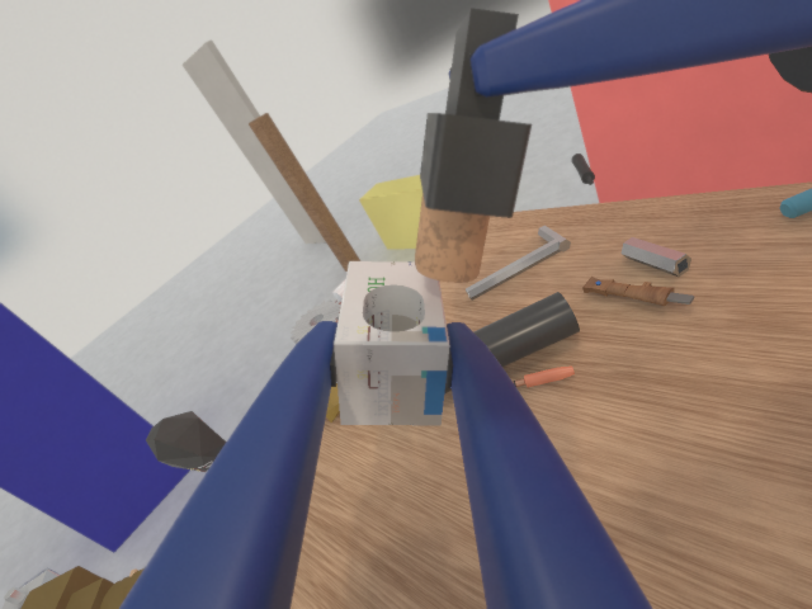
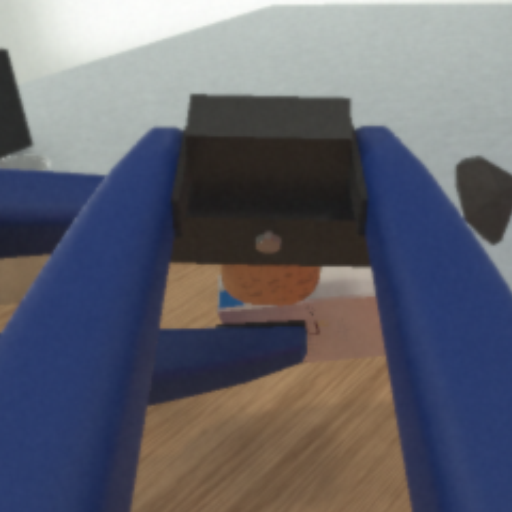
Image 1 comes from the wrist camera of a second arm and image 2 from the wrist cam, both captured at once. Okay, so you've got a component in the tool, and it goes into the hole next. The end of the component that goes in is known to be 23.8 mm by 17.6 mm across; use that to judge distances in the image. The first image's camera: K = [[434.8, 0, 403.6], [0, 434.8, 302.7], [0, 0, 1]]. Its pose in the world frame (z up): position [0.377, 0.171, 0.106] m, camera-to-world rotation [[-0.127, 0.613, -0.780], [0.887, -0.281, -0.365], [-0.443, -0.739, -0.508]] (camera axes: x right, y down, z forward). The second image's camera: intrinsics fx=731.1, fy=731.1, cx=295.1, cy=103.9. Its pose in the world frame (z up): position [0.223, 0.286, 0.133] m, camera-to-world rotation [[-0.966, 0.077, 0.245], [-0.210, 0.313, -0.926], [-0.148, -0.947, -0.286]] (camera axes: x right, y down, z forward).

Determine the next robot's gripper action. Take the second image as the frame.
Swing the component's back end 9° to the left and 8° away from the viewer, pivoting on its tip. Twist it 2° anticlockwise, as seen from its back end. Shift the component 4.3 mm to the right and 13.7 mm away from the viewer. Then slide it straight in.

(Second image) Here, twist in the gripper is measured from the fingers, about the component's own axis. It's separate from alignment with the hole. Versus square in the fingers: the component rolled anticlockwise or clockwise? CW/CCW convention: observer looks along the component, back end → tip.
clockwise
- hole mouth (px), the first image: (393, 306)
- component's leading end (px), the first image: (445, 267)
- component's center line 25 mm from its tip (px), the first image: (459, 176)
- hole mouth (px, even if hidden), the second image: (282, 253)
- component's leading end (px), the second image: (270, 272)
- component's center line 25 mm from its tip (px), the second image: (270, 216)
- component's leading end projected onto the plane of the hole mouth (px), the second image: (280, 302)
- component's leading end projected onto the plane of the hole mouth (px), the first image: (441, 308)
